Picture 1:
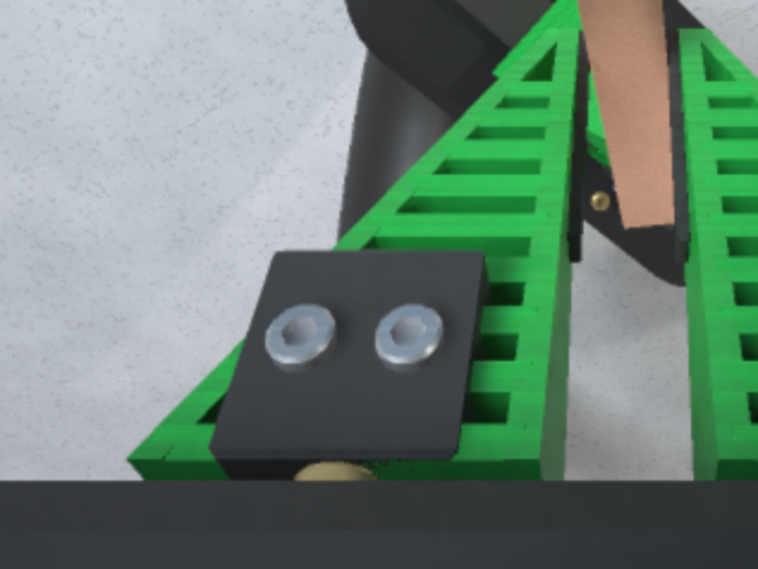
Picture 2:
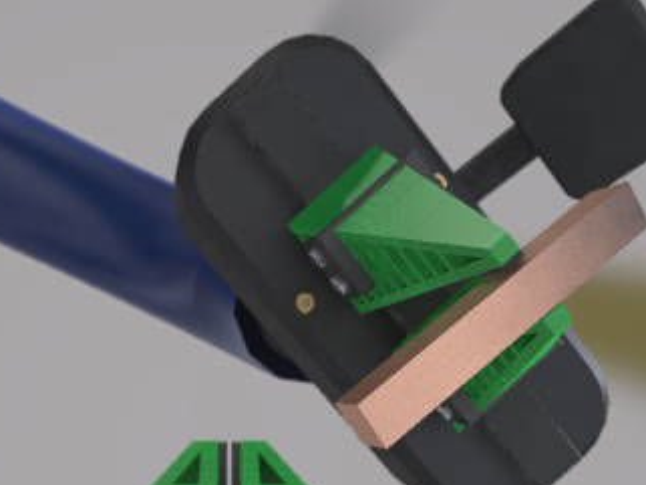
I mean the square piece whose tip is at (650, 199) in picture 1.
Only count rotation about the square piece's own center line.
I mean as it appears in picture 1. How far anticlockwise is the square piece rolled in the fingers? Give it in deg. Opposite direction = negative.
4.2
